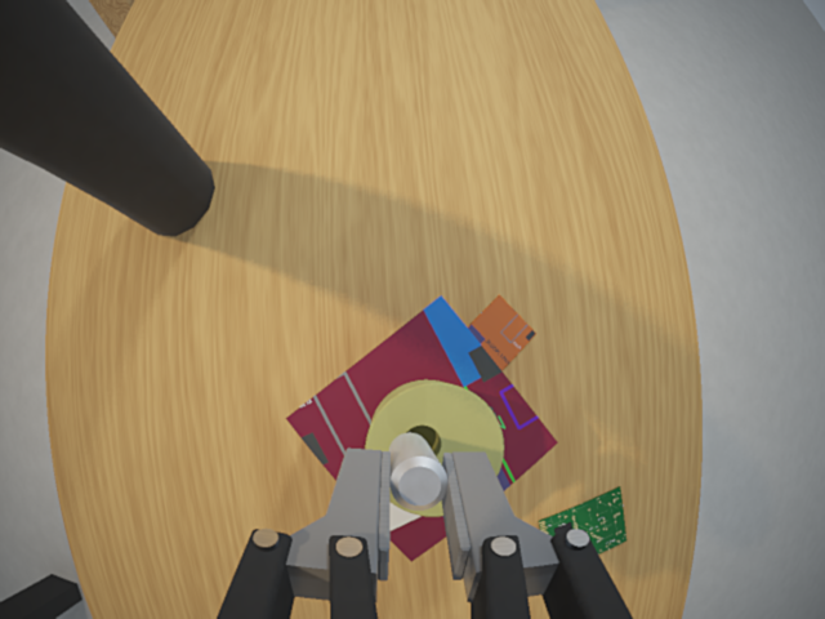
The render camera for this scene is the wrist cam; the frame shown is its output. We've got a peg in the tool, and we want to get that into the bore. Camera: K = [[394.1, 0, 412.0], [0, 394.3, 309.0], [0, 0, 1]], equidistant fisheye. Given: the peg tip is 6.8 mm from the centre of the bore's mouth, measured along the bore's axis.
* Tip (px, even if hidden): [408, 451]
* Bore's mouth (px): [421, 444]
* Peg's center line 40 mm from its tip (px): [418, 482]
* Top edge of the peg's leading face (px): [408, 437]
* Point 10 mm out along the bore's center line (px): [424, 450]
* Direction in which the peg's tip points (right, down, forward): [-0.07, 0.17, 0.98]
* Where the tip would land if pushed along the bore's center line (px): [407, 447]
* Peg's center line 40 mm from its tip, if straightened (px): [418, 486]
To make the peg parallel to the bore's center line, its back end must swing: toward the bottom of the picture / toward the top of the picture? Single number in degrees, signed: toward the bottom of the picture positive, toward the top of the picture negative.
+1
